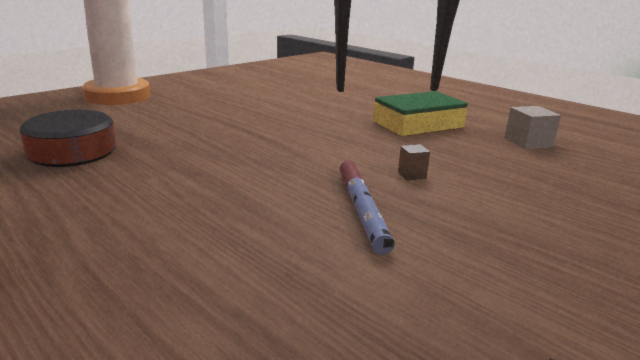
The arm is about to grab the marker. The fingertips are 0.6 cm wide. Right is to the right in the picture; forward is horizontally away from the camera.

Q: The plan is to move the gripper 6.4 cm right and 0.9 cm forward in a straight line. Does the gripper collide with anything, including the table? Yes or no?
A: No
